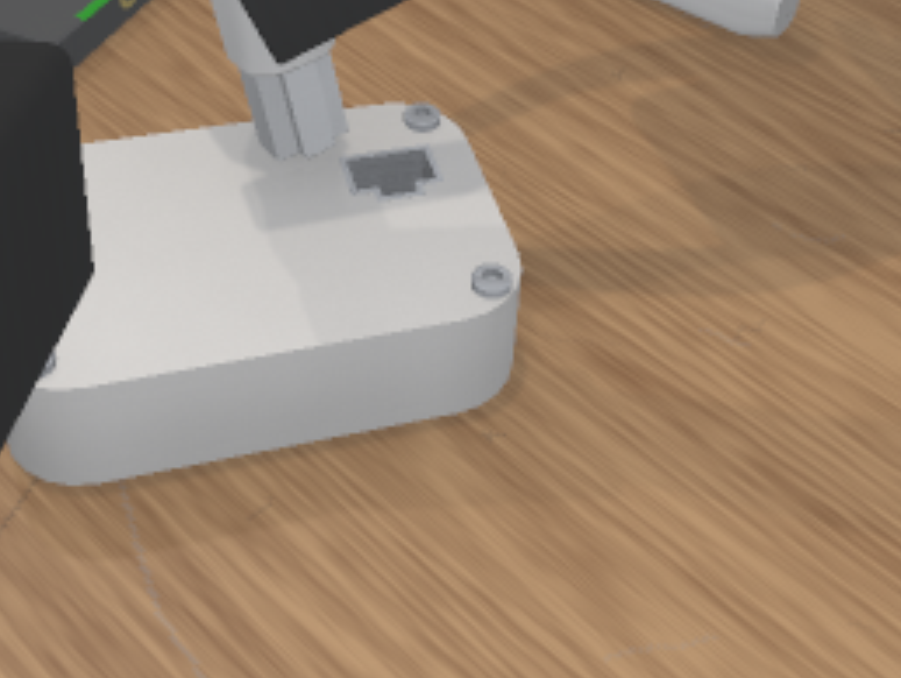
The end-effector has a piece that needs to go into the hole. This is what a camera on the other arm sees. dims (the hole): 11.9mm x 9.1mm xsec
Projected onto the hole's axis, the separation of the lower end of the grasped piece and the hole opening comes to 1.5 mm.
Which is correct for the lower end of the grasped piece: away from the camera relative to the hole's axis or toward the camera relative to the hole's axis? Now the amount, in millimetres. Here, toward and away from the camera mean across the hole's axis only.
away, 5 mm
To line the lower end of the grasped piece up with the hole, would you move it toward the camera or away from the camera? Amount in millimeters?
toward, 5 mm
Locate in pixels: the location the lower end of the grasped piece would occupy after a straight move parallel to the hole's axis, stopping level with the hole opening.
[305, 146]
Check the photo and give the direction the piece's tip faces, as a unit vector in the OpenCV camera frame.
[0.14, 0.83, 0.54]
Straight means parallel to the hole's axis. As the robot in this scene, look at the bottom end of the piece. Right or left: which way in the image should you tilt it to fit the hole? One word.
left
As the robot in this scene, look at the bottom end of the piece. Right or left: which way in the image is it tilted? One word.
right
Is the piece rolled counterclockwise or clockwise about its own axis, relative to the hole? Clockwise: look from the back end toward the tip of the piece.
counterclockwise
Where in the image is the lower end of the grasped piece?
[304, 138]
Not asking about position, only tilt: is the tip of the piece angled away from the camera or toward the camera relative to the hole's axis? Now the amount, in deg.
toward, 7.8°
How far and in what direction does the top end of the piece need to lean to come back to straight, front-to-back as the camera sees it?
7.8° toward the camera
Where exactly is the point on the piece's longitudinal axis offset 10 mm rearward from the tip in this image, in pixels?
[289, 80]
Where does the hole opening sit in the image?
[390, 169]
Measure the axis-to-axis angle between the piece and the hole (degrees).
14.1°
